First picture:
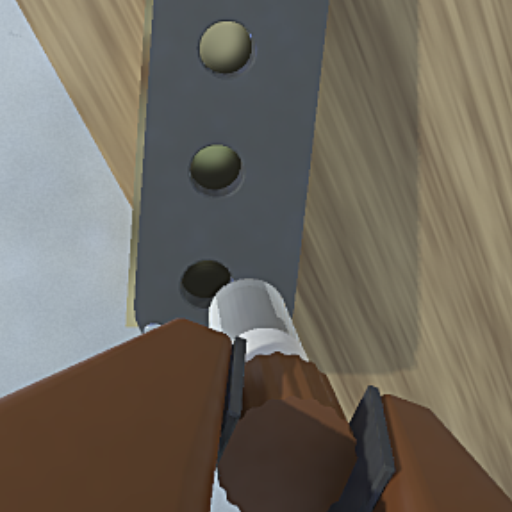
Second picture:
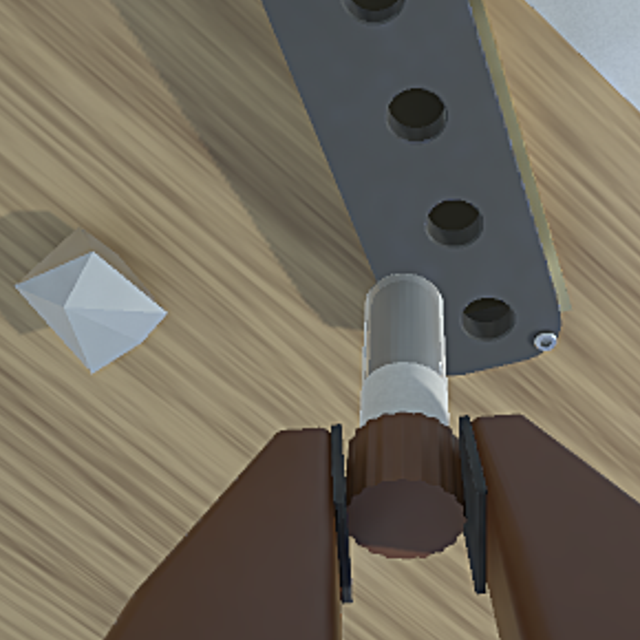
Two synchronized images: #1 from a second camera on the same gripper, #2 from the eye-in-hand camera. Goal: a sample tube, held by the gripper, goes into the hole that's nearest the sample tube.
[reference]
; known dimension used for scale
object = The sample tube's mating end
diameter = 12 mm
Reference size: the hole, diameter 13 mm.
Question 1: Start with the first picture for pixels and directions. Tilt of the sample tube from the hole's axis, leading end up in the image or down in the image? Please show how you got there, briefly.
Leading end at [246, 313]
30 mm back along its center line: [271, 402]
If it were straight, that would be at [270, 412]
The difference has a component of 9.7 px up in the image
At about 7.42 px/mm, that's 9.7 / 7.42 = 1.3 mm
Its tail end leans asin(1.3 / 30) = 2° that way, so its leading end points down in the image
Final answer: down
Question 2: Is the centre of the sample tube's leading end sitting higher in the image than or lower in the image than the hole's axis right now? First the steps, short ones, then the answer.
Leading end at [246, 313], hole at [217, 171]
Gap along the axis ≈ 74.9 mm
Pushed straight in, it lands at [217, 189]
Its miss has a component of 17.7 px down in the image
Scale that way ≈ 3.98 px/mm
Offset = 17.7 / 3.98 = 4.4 mm
Final answer: lower
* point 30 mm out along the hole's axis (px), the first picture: [226, 206]
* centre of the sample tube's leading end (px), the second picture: [403, 300]
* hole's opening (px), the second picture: [416, 116]
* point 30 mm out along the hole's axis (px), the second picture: [415, 183]
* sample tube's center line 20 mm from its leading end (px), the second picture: [404, 388]
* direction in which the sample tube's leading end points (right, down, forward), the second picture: [0.03, -0.58, 0.81]
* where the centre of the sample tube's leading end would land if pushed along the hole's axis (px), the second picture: [408, 99]
